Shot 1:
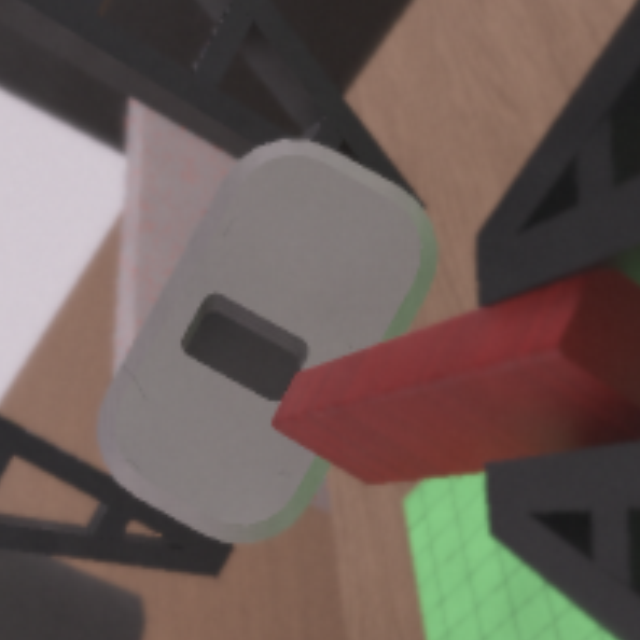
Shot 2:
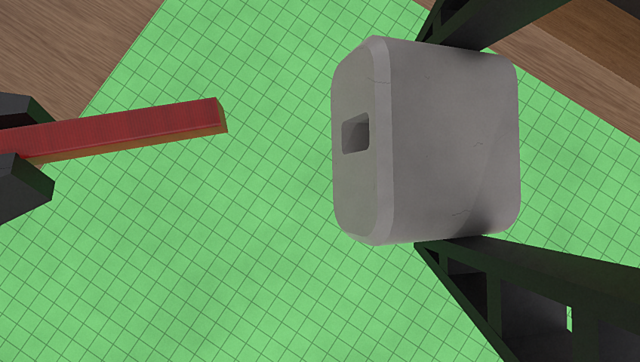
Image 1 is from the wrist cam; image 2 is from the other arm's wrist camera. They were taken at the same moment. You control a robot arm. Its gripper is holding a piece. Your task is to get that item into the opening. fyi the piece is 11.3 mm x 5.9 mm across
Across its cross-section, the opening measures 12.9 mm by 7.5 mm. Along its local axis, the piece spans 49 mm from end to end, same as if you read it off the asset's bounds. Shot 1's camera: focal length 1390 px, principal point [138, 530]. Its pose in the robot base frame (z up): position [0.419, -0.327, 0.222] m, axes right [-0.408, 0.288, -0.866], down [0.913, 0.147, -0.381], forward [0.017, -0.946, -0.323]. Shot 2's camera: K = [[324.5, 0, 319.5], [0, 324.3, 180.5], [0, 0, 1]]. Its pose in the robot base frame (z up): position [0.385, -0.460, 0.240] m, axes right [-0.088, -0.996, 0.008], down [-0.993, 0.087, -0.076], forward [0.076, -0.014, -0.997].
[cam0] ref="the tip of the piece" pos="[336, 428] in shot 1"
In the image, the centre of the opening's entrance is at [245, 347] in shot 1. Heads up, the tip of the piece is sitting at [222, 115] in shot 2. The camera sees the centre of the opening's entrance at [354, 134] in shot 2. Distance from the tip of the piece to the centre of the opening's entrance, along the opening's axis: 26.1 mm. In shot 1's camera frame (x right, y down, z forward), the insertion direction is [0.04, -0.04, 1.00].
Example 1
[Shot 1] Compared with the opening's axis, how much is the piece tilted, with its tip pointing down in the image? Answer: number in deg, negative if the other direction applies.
+3
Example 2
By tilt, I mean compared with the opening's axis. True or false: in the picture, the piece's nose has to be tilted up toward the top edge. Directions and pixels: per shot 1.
True
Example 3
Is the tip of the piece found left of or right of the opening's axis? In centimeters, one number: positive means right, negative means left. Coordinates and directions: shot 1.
+0.73
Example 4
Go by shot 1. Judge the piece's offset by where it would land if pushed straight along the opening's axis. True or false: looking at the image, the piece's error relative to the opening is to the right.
True
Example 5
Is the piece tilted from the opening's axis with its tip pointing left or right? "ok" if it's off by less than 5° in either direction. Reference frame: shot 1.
Left
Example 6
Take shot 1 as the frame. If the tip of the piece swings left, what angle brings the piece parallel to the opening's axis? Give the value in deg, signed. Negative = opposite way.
-16
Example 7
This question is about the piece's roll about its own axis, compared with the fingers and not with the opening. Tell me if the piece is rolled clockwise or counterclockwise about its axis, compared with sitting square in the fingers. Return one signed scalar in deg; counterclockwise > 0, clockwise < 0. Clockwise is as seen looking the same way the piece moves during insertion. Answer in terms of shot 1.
-32
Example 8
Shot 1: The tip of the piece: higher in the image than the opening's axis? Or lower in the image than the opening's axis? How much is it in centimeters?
Lower, 0.98 cm
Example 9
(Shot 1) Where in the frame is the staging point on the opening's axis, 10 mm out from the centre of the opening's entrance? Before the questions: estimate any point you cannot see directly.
[248, 337]
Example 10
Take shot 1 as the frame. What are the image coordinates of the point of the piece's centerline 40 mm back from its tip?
[573, 376]
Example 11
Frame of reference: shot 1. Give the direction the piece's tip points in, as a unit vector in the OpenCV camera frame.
[-0.23, 0.01, 0.97]
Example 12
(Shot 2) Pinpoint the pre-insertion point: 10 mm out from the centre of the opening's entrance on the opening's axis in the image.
[309, 133]
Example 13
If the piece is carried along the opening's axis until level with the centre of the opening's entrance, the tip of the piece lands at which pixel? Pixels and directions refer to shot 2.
[333, 121]
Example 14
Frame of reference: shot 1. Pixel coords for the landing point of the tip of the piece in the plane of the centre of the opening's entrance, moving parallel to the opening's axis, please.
[312, 437]
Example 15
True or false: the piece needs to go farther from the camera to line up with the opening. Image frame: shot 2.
False
